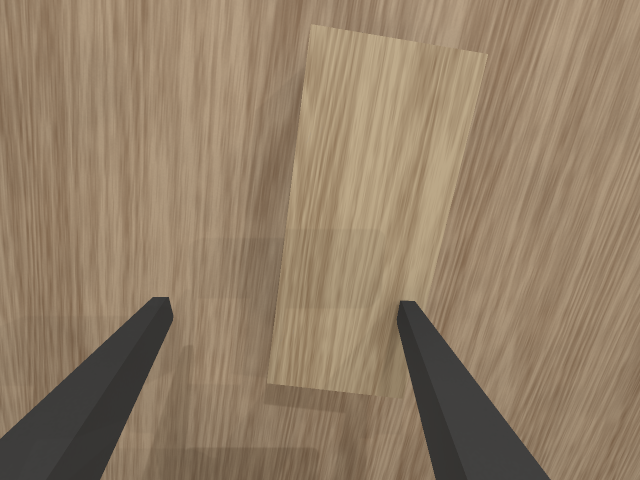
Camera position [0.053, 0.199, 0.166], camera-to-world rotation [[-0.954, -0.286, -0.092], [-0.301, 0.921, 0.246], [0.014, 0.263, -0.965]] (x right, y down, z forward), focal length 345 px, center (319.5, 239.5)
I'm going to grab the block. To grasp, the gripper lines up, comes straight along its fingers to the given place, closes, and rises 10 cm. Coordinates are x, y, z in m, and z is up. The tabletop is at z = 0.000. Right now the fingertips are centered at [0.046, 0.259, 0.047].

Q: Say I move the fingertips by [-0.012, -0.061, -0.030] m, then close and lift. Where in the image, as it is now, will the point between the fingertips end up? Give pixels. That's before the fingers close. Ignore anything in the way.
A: [358, 157]

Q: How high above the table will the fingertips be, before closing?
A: 0.016 m

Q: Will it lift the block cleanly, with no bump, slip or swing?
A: Yes.

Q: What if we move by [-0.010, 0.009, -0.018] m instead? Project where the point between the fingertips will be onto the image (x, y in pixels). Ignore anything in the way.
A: [304, 313]

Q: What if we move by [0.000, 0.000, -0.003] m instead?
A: [286, 304]

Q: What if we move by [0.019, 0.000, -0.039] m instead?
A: [253, 260]

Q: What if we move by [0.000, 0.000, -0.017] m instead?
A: [288, 290]

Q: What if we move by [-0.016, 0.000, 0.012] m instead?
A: [325, 335]

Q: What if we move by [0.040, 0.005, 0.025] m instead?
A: [149, 324]

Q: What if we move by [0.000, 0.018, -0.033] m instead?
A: [280, 309]

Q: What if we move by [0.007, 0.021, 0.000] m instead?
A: [252, 350]
